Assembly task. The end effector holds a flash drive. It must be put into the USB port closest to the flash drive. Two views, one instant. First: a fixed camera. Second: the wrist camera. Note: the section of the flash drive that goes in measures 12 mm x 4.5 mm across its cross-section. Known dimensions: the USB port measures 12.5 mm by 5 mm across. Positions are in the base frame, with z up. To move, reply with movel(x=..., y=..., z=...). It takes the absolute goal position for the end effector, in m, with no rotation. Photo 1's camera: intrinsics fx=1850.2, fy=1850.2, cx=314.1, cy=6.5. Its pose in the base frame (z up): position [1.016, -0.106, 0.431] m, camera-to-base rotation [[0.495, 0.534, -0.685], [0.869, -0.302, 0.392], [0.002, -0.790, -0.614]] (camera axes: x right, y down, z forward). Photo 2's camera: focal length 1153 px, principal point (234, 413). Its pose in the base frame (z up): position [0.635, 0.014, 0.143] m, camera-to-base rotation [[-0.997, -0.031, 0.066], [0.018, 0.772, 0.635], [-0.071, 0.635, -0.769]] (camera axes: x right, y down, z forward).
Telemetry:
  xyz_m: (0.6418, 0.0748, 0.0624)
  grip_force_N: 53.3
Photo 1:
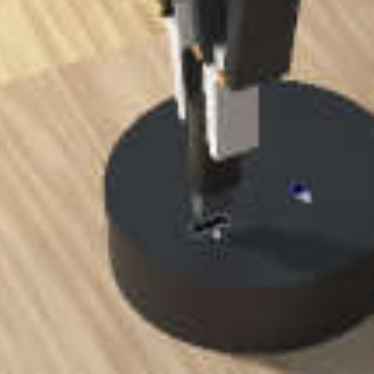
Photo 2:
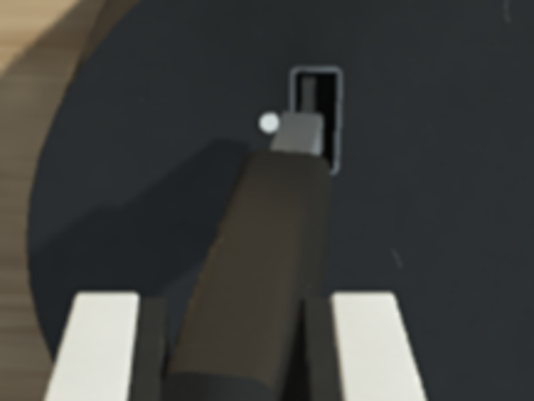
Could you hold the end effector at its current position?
movel(x=0.6418, y=0.0748, z=0.0624)

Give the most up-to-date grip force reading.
53.3 N
